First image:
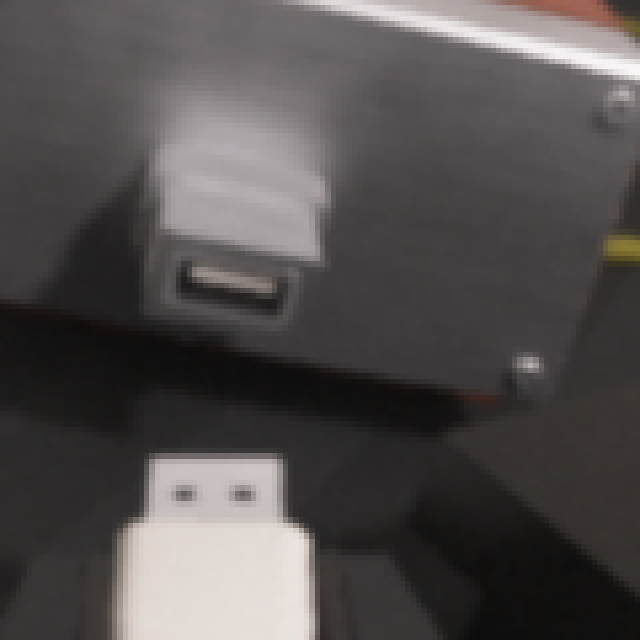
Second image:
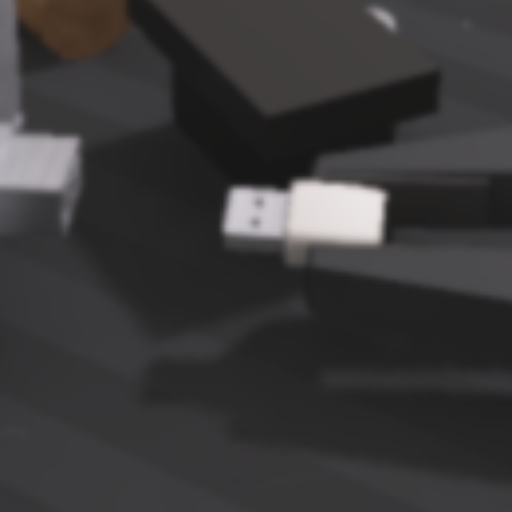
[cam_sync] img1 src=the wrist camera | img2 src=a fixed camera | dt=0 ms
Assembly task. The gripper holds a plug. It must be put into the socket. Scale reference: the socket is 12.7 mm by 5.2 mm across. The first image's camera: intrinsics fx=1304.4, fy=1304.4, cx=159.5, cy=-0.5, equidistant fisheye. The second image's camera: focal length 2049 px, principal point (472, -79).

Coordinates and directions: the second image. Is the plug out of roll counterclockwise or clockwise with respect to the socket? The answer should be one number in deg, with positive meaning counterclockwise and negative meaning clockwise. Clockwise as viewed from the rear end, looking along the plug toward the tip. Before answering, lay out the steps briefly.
Across its tip, its midline runs from (223, 240) to (231, 195)
Matched to the socket, that would run from (223, 235) to (231, 200)
So it's rolled about 12° counterclockwise
So: +12
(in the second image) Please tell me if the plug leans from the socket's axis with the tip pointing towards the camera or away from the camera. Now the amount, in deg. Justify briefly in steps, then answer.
If it were straight, the plug would be seen about 84° from end-on
It's seen about 85° from end-on
Its rear end leans 85 - 84 = 1° away from the camera, so its tip points towards the camera
So: Towards, 1°
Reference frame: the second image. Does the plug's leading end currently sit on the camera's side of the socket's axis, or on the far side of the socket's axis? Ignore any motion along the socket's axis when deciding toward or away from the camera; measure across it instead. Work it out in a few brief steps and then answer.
The second image: tip at (227, 217), socket at (71, 187)
The first image: tip at (214, 475), socket at (231, 289)
Let g be the gap along the axis, d the offset away from the second image's camera, and s the offset downward in the second image
s ≈ 4.4 mm
In the second image it looks 30.0 mm out along the axis: 0.98 g + 0.18 d = 30.0
In the first image it looks -1.7 mm across the axis (right is positive): 0.67 d - 0.74 s = -1.7
Solving: g = 30.2 mm, d = 2.3 mm
So: Far side
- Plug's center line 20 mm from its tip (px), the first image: (211, 620)
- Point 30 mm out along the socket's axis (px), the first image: (232, 435)
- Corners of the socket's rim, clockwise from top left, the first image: (181, 257), (291, 280), (279, 319), (171, 297)
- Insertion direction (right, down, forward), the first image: [0.04, -0.25, 0.97]
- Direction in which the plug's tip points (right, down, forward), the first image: [0.05, -0.29, 0.95]
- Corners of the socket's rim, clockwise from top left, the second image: (77, 157), (78, 180), (65, 217), (64, 193)
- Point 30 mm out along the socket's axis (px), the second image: (227, 194)
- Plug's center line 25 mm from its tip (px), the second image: (356, 228)
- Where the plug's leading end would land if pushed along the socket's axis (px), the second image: (71, 210)
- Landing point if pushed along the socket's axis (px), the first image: (216, 324)
